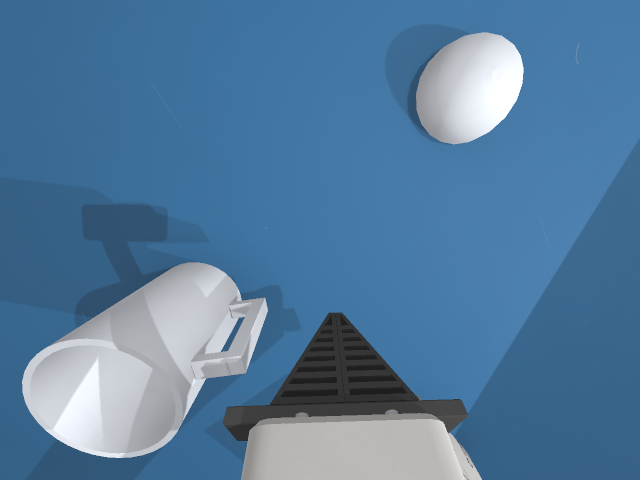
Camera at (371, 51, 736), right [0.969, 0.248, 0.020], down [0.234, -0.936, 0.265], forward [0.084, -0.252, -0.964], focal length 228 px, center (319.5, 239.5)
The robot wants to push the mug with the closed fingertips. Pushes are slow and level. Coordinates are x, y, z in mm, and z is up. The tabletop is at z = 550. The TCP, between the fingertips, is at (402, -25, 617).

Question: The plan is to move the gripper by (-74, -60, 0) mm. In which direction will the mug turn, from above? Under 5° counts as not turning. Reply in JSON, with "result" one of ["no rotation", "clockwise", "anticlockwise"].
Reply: {"result": "clockwise"}

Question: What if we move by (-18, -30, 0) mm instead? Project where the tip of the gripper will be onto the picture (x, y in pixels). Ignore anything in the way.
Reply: (295, 353)

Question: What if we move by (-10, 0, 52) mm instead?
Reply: (319, 395)
